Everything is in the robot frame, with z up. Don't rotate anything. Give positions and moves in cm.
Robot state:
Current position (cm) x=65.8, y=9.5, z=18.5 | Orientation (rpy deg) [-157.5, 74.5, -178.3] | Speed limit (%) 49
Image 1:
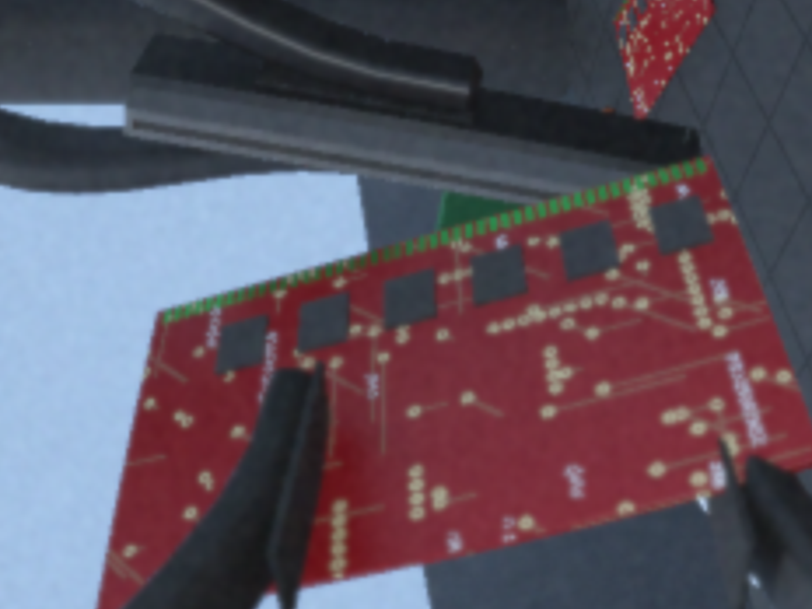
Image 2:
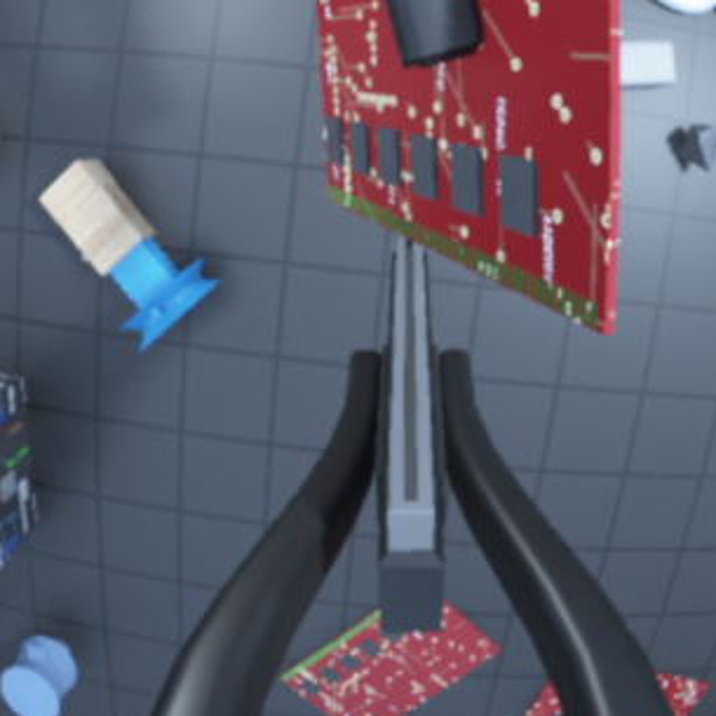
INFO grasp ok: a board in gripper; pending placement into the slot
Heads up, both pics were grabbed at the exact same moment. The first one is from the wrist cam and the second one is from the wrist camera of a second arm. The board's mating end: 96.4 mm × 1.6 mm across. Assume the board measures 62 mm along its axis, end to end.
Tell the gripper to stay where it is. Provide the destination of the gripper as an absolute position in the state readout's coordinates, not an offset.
x=65.8, y=9.5, z=18.5
